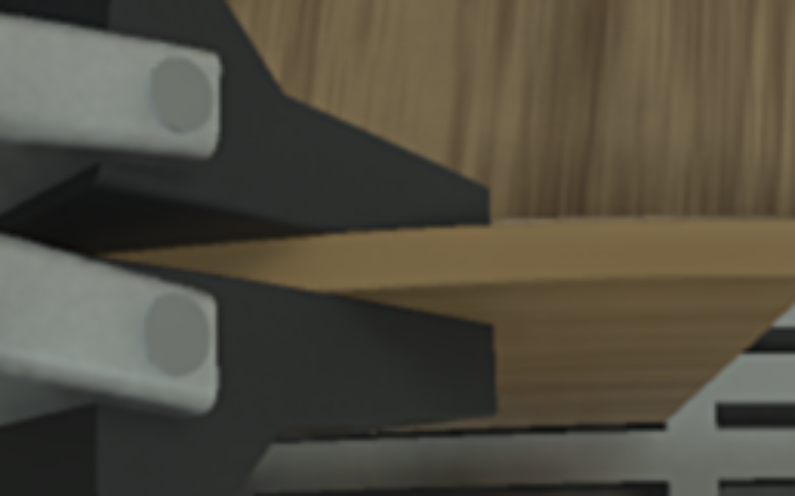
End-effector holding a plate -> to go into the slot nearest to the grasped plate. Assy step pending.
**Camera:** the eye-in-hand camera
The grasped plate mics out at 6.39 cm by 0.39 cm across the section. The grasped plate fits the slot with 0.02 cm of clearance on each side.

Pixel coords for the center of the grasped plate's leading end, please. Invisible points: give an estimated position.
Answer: [444, 415]
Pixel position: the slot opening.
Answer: [457, 422]
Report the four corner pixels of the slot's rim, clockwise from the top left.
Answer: [252, 417], [666, 403], [667, 431], [253, 444]
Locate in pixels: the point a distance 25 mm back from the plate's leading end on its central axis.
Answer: [428, 393]
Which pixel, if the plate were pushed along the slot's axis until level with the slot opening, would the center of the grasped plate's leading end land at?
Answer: [449, 423]
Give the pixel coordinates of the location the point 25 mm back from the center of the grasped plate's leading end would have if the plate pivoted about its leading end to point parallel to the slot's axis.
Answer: [429, 395]
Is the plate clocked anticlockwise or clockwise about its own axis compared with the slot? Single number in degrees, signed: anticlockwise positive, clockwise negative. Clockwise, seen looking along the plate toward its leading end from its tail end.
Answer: 0
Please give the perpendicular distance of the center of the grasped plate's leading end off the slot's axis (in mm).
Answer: 1.2 mm
